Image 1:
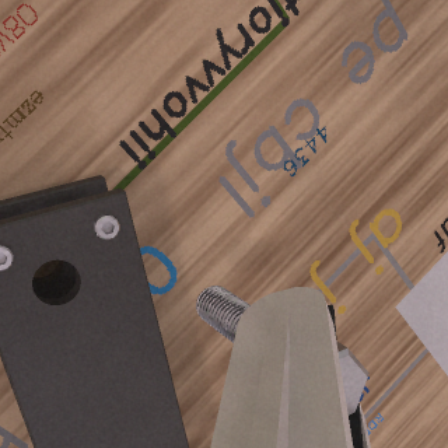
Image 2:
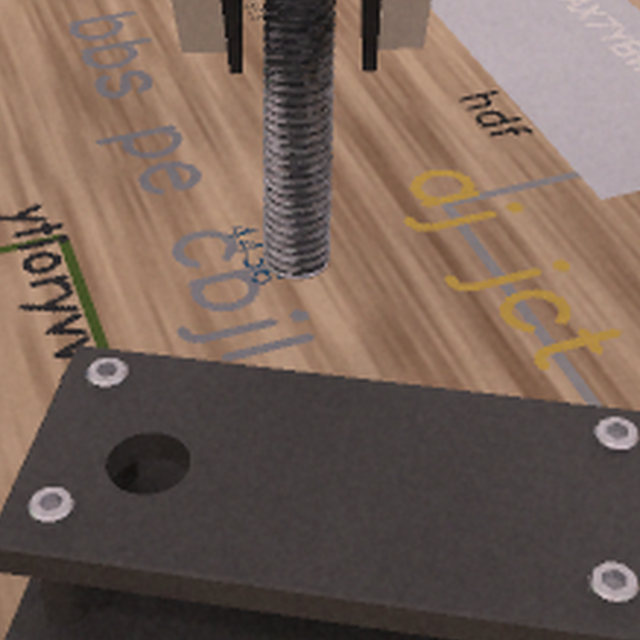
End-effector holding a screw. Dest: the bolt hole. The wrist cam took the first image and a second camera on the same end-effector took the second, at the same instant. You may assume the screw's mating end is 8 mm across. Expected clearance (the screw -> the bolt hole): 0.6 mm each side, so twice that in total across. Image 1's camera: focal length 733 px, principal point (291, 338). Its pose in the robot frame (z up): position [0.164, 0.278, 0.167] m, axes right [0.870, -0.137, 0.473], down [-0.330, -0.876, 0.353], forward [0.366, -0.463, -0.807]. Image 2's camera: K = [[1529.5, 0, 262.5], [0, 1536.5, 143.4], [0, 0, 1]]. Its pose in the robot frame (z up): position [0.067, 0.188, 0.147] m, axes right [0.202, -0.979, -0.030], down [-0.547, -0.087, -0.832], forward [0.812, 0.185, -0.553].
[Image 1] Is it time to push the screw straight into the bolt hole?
No. Swing the screw's tail end 3° left, pivoting on its tip. Shift the screw 29.0 mm left and 6.8 mm up in the image. Then push it straight in.
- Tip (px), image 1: (212, 302)
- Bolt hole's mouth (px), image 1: (56, 282)
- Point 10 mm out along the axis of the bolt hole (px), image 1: (68, 298)
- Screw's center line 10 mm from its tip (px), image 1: (234, 319)
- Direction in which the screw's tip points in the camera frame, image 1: [-0.52, -0.35, 0.78]
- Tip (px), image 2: (296, 261)
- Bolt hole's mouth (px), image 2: (148, 462)
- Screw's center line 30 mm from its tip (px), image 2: (299, 34)
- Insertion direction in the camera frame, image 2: [0.03, 0.83, 0.55]
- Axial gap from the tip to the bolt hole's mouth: 7.5 mm
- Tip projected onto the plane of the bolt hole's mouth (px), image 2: (297, 311)
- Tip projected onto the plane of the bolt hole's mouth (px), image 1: (199, 292)
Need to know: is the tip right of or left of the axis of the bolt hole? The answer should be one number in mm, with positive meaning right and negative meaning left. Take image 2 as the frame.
18.0
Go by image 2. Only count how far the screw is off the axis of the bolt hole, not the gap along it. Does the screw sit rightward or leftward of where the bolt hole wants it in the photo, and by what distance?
Rightward, 18.0 mm
